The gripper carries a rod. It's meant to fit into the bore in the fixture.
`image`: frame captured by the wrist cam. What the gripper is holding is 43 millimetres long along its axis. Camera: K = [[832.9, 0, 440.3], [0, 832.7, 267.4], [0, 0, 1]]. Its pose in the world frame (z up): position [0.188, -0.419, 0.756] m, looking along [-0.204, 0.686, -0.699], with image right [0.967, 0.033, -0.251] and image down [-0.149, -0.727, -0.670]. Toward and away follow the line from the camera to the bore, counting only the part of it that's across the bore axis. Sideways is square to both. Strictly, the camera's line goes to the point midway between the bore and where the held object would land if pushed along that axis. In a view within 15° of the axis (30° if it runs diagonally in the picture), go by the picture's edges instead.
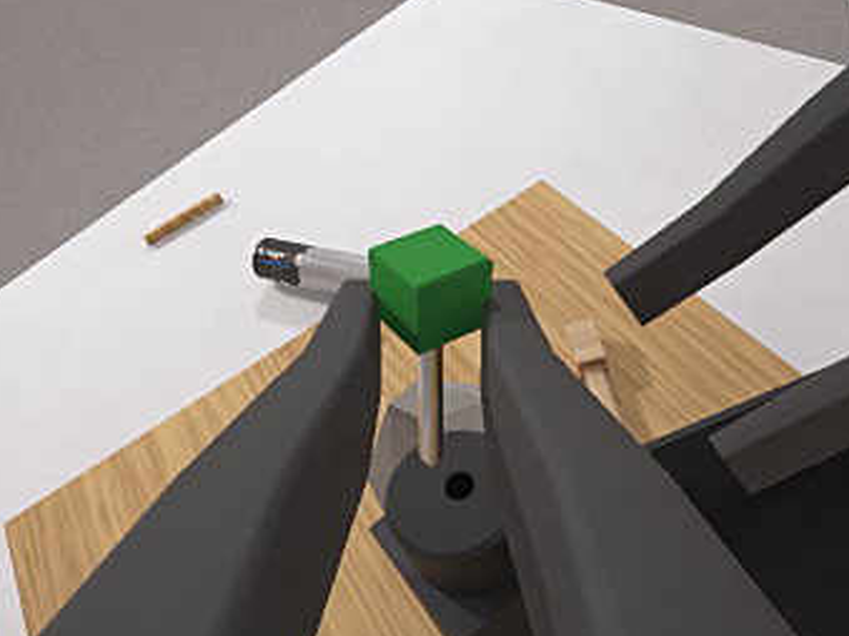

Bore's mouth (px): [459, 485]
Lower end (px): [431, 462]
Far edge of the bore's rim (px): [453, 473]
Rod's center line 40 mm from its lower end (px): [429, 267]
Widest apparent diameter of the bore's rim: 30 px
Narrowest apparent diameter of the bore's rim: 26 px
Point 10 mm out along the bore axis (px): [446, 459]
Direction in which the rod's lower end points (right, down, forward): [0.00, 0.84, 0.55]
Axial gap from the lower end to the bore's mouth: 20.6 mm
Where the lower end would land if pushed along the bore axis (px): [459, 517]
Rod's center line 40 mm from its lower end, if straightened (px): [356, 315]

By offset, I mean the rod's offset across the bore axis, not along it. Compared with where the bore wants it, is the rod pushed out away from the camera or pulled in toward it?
Pulled in

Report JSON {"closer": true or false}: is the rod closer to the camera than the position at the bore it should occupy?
{"closer": true}

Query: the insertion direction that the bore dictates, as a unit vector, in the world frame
[0.00, 0.00, -1.00]

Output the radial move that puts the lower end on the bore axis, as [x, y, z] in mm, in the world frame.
[-0.2, 6.8, 0.0]

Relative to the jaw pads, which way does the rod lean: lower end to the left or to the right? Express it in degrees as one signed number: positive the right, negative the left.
0

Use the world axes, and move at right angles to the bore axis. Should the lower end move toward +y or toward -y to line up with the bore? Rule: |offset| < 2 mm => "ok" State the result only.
+y

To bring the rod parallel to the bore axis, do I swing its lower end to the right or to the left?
Right

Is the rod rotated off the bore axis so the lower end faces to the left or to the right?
Left

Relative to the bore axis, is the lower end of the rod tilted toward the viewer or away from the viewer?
Toward

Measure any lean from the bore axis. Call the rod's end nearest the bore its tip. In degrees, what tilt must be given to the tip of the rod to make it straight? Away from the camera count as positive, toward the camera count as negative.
+7°
